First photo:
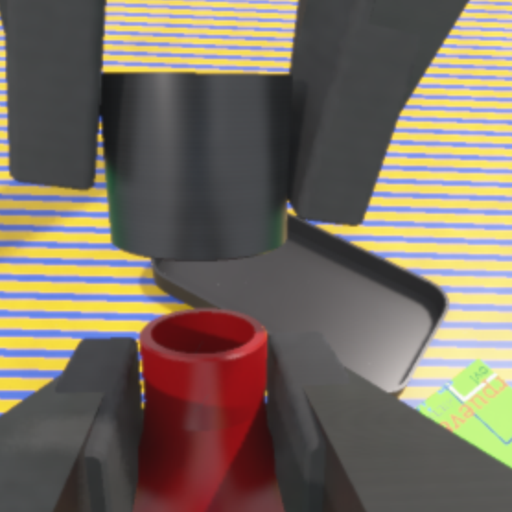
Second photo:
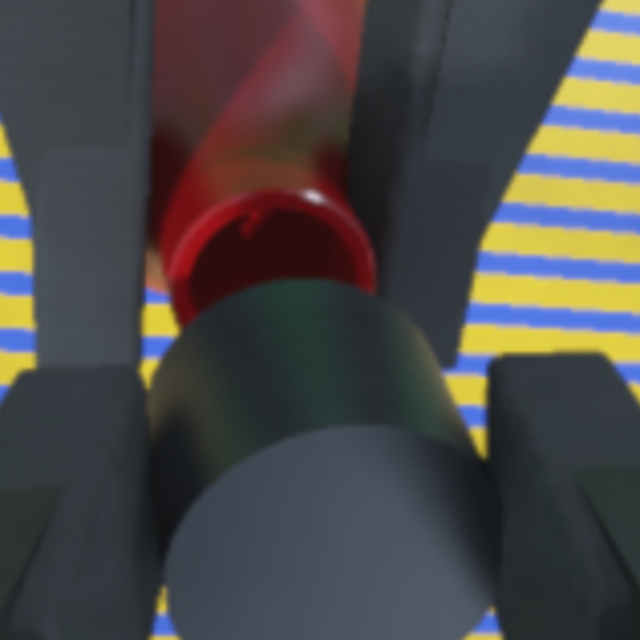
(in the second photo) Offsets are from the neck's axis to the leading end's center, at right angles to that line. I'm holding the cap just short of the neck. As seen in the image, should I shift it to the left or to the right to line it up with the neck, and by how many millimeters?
To the right, 2 mm

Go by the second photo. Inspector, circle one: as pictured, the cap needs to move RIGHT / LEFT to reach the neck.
Right

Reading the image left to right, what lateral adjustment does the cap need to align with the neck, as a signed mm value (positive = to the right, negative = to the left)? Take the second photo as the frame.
+2 mm

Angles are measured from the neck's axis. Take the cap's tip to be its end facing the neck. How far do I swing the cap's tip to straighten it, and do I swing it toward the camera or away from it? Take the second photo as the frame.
1.9°, away from the camera

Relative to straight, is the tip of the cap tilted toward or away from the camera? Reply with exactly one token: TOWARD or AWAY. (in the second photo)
TOWARD

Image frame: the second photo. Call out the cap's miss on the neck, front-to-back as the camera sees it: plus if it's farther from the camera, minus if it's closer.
+5 mm
